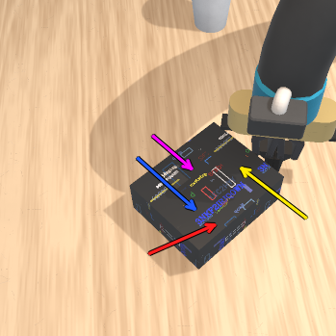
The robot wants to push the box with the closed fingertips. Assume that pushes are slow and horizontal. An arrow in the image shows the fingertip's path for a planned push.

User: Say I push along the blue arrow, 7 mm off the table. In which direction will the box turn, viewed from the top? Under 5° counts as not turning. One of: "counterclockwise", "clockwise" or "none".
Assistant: counterclockwise
